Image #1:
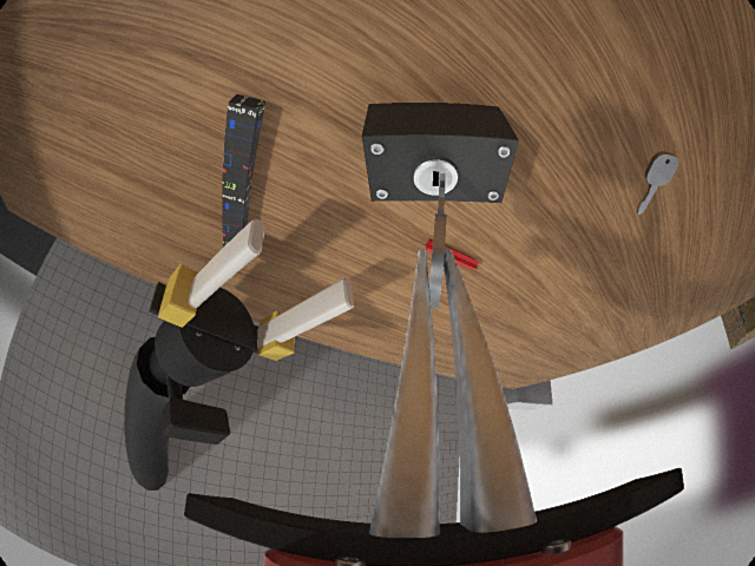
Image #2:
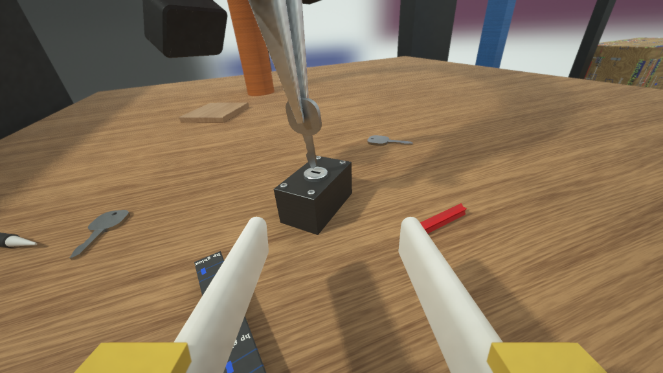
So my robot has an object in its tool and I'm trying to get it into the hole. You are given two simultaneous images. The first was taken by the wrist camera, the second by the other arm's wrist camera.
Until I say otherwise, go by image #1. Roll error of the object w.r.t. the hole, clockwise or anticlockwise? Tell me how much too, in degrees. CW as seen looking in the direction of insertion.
1° anticlockwise

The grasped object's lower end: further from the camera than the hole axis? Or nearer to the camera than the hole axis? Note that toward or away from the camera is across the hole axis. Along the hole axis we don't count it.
nearer

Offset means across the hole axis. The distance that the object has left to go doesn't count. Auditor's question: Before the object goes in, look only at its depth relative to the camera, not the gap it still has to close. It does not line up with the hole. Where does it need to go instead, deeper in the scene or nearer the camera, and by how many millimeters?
Deeper in the scene, 3.0 mm

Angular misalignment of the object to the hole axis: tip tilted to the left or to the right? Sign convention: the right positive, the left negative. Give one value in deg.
7

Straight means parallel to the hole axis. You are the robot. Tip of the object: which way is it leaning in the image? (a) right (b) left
a
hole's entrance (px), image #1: (435, 178)
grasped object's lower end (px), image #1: (442, 175)
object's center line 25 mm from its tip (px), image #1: (440, 220)
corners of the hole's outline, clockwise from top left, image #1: (433, 171), (439, 171), (438, 186), (432, 186)
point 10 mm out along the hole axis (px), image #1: (437, 194)
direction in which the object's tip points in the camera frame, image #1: [0.18, -0.85, 0.50]
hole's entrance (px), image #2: (315, 172)
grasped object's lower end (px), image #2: (313, 167)
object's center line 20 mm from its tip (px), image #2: (308, 145)
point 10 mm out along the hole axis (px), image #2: (314, 160)
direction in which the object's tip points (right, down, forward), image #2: [0.12, 0.79, 0.60]
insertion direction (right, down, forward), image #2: [0.06, 0.86, 0.51]
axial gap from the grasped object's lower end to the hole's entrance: 2.1 mm
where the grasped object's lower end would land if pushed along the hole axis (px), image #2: (313, 170)
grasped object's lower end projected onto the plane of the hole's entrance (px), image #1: (442, 172)
